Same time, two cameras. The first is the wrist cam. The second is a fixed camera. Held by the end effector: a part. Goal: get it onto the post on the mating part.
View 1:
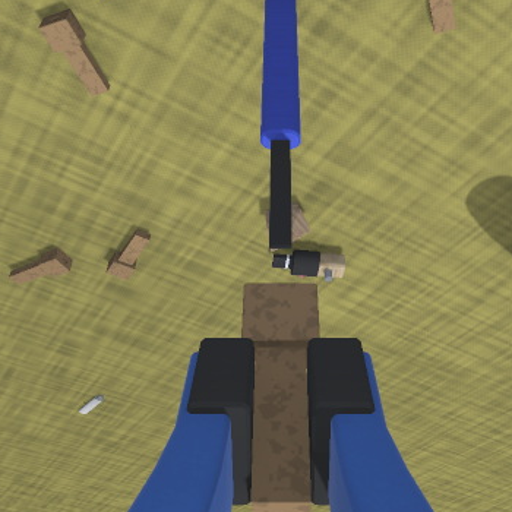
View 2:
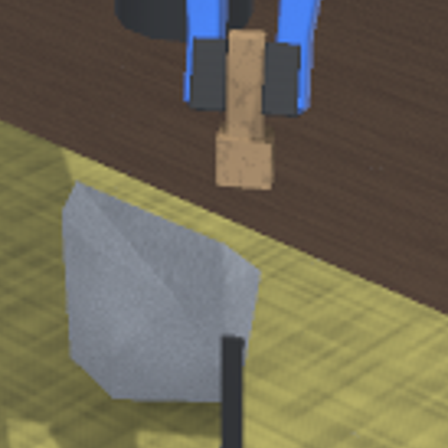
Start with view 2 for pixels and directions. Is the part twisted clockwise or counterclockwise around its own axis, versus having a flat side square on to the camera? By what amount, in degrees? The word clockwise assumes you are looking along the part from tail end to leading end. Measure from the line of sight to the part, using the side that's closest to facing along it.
Clockwise, 7 deg
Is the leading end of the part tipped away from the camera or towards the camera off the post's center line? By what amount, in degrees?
0 deg
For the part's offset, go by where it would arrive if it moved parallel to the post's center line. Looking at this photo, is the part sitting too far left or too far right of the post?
It's sitting too far right.
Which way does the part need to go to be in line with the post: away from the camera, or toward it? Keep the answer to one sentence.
It needs to go toward the camera.
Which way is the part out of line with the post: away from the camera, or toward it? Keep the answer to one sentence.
It is out of line away from the camera.
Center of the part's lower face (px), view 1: x=280, y=297
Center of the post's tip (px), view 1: x=280, y=248
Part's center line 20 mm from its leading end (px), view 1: x=280, y=401
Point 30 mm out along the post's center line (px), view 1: x=280, y=362
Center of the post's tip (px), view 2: x=232, y=336
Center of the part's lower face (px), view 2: x=245, y=179
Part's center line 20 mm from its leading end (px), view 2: x=246, y=100
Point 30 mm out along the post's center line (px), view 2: x=233, y=215
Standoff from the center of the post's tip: 28.8 mm
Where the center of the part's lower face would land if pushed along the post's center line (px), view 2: x=244, y=292
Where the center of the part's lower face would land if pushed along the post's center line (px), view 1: x=280, y=185
